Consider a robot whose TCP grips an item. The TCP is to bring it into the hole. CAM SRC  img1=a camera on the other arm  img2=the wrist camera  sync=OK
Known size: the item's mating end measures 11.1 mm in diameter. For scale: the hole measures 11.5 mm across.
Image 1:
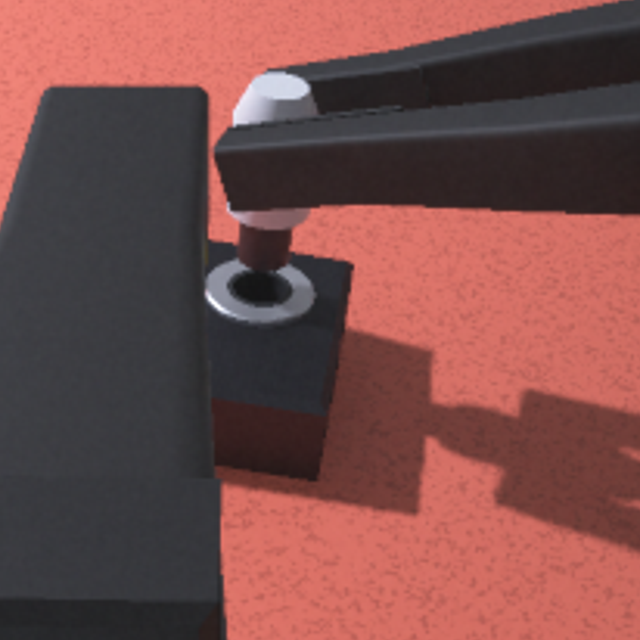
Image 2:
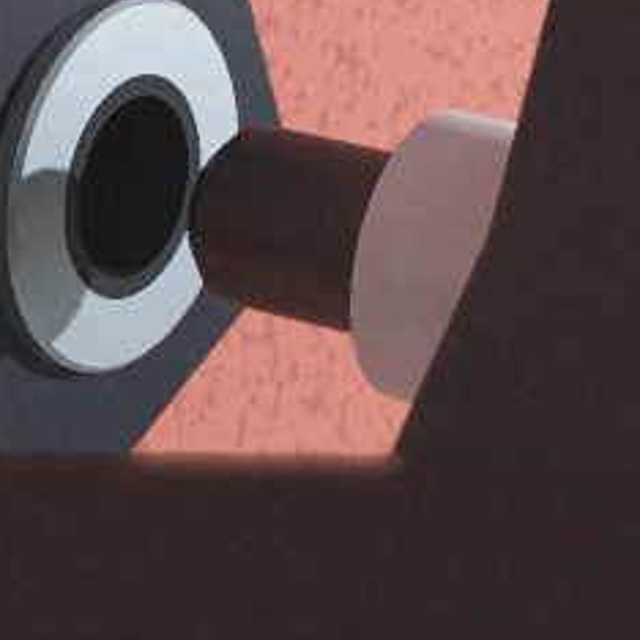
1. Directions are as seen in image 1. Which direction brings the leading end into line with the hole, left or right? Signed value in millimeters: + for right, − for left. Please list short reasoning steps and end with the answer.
Leading end at (262, 263), hole at (260, 288)
Gap along the axis ≈ 6.4 mm
Pushed straight in, it lands at (260, 288)
Its miss has a component of 0.1 px right
Scale that way ≈ 4.72 px/mm
Offset = 0.1 / 4.72 = 0.0 mm
Answer: 0.0
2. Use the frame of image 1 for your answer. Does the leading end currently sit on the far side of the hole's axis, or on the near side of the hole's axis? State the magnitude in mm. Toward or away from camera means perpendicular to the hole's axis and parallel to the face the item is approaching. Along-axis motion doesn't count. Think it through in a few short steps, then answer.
Image 1: leading end at (262, 263), hole at (260, 288)
Image 2: leading end at (223, 208), hole at (134, 187)
Let g be the gap along the axis, d the offset away from image 1's camera, and s the offset to the right in image 1
s ≈ 0.0 mm
In image 1 it looks 5.3 mm out along the axis: 0.82 g + 0.57 d = 5.3
In image 2 it looks 0.0 mm across the axis (down is positive): 0.62 d + 0.78 s = 0.0
Solving: g = 6.5 mm, d = 0.0 mm
Answer: 0.0 mm
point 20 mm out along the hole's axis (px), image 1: (268, 208)
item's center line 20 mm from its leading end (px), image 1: (270, 181)
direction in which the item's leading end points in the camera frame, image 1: [-0.05, 0.76, 0.65]
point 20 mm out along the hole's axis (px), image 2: (420, 254)
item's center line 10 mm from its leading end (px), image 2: (367, 242)
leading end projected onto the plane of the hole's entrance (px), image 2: (134, 187)
